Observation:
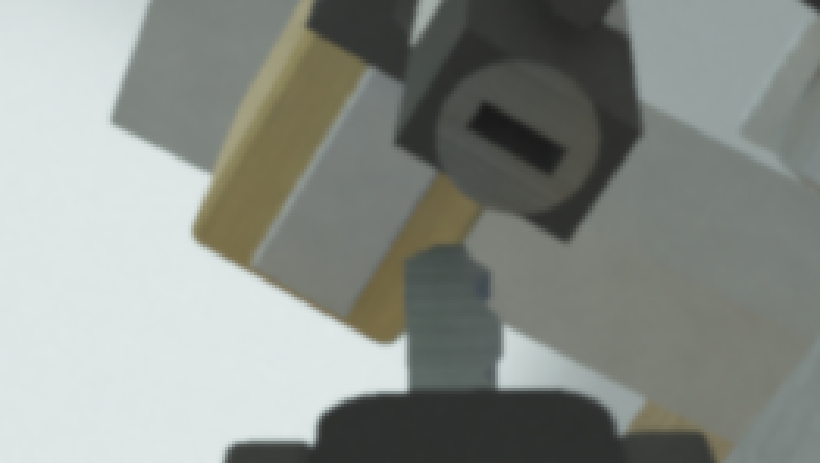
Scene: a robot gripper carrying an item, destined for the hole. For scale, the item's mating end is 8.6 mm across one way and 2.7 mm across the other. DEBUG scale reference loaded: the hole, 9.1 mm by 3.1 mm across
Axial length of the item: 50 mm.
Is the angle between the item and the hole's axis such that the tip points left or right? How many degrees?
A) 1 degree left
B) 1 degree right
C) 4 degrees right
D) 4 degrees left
D
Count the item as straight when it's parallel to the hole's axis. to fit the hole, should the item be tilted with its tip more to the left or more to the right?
right
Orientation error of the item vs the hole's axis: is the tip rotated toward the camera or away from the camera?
toward
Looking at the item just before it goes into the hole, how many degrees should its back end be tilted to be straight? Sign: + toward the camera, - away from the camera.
+2°
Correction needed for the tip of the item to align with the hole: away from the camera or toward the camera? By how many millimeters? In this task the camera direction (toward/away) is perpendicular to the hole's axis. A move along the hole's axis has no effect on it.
9.9 mm toward
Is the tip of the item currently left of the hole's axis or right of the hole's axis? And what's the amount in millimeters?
5.3 mm left
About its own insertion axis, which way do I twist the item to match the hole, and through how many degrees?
Clockwise, through 32 degrees.
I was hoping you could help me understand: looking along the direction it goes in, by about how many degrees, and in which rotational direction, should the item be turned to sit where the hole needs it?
32° clockwise
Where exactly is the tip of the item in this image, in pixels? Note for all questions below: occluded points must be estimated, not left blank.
(450, 257)
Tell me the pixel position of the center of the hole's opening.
(517, 138)
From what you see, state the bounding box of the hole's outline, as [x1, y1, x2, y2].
[465, 99, 569, 177]
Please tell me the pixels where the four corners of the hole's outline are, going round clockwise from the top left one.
(483, 99), (569, 149), (550, 177), (465, 127)
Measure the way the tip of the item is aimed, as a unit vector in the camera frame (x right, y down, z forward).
[0.00, -0.47, 0.88]
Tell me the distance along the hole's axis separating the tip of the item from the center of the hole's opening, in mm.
4.8
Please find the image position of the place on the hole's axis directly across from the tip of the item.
(516, 157)
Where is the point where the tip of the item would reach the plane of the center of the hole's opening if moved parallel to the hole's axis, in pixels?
(452, 236)
